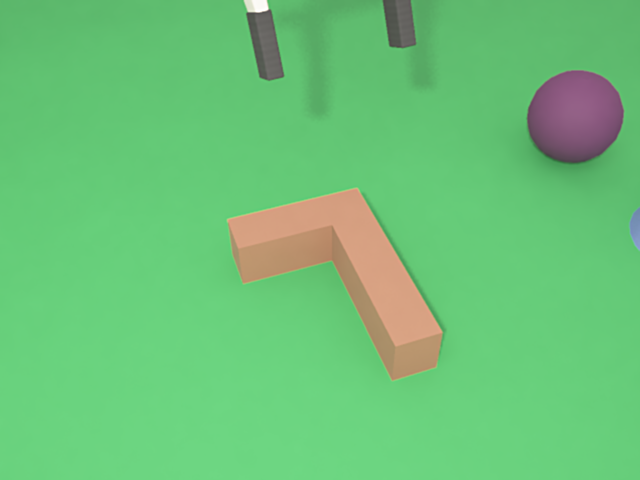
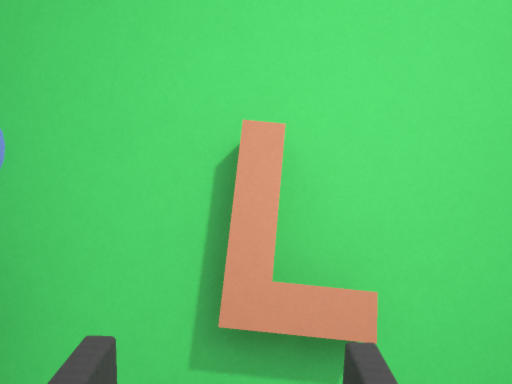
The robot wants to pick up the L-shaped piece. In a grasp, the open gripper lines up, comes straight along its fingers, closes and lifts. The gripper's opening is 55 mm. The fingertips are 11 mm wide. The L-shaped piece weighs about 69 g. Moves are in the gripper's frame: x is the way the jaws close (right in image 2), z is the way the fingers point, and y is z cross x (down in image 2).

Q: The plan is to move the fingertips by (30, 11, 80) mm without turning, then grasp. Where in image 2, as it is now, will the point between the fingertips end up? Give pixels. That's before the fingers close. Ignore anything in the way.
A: (307, 282)

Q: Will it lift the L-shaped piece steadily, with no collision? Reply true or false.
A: false
